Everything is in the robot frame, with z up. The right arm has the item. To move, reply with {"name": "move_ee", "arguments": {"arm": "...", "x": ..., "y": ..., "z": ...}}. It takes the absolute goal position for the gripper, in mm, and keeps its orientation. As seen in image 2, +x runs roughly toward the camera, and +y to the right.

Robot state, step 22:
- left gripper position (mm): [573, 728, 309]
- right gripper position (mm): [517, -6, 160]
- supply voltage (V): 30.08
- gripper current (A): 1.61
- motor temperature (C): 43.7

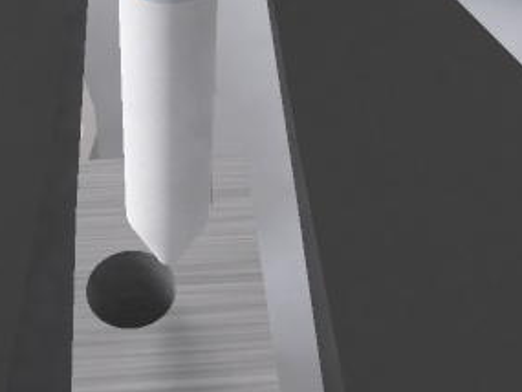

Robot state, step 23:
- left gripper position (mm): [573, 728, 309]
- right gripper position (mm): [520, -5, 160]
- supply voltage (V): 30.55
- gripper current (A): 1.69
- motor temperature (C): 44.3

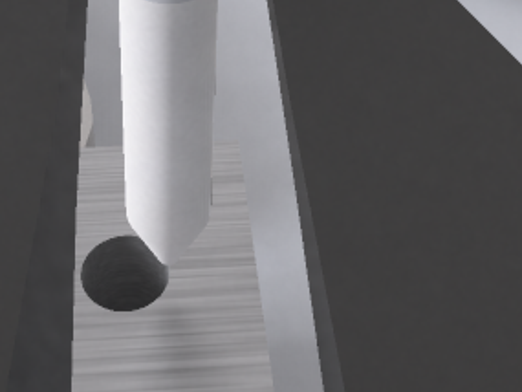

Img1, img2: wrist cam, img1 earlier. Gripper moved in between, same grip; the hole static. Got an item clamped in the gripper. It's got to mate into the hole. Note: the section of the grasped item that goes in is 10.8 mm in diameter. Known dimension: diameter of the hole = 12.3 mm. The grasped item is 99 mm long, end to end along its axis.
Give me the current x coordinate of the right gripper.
520
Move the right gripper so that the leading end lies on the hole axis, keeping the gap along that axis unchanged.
{"name": "move_ee", "arguments": {"arm": "right", "x": 518, "y": -11, "z": 160}}
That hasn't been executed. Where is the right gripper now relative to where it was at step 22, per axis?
[3, 1, 0]
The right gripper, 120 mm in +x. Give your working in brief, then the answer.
Now at [520, -5, 160]
Move by [120, 0, 0]
x: 520 + 120 = 640
y: -5 + 0 = -5
z: 160 + 0 = 160
Final answer: {"name": "move_ee", "arguments": {"arm": "right", "x": 640, "y": -5, "z": 160}}
